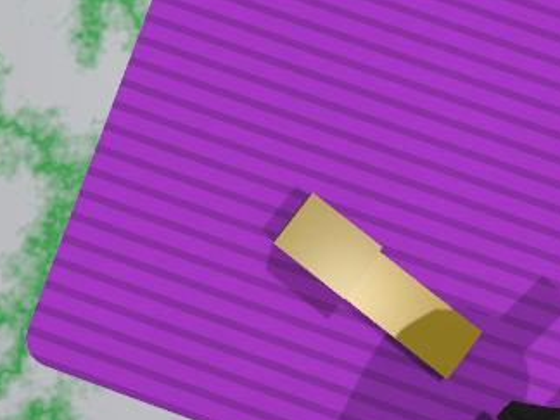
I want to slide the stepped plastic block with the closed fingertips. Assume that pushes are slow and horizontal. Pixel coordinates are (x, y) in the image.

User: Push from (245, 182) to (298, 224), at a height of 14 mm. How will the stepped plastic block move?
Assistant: It slides along with almost no turn.

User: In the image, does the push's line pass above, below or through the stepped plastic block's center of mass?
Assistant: Through it

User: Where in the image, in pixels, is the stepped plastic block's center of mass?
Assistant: (350, 265)
